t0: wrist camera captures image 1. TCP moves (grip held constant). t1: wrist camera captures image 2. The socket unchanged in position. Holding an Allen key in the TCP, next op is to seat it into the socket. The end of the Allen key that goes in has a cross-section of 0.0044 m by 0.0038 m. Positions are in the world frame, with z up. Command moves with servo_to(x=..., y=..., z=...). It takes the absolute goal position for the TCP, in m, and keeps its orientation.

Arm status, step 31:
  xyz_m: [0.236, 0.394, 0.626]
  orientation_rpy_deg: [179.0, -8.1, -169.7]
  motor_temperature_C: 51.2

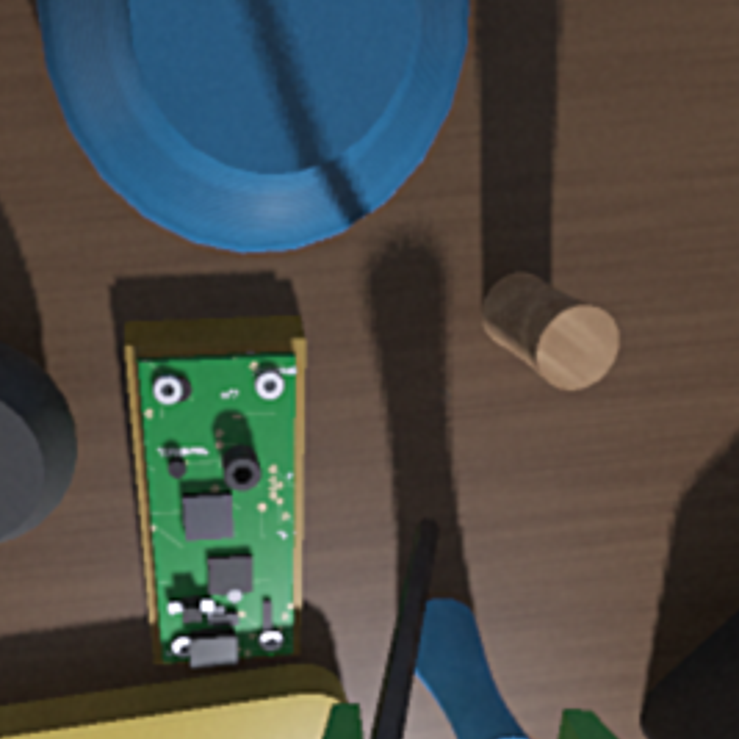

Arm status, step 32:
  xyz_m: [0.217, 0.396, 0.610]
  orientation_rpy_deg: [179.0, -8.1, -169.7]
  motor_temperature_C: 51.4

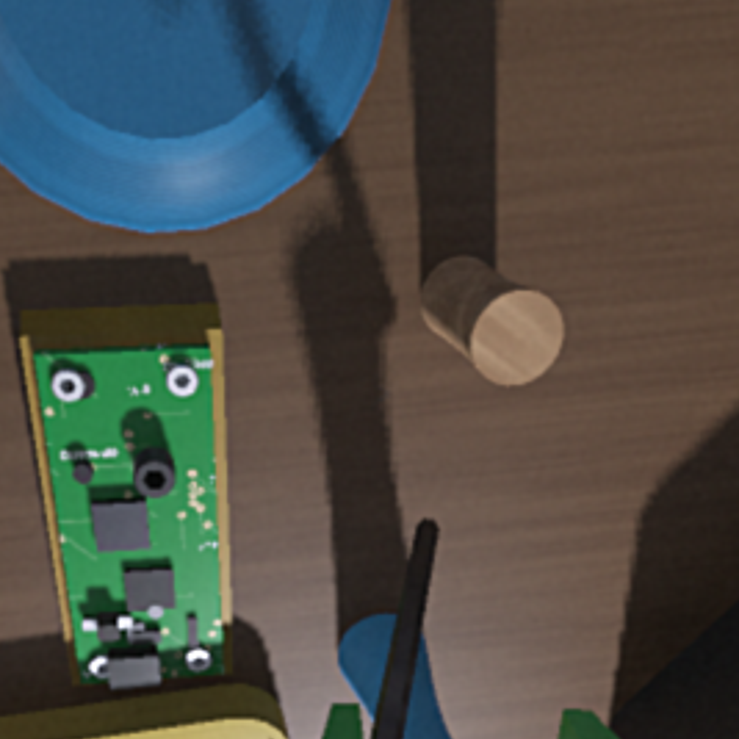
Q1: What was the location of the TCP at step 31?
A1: [0.236, 0.394, 0.626]
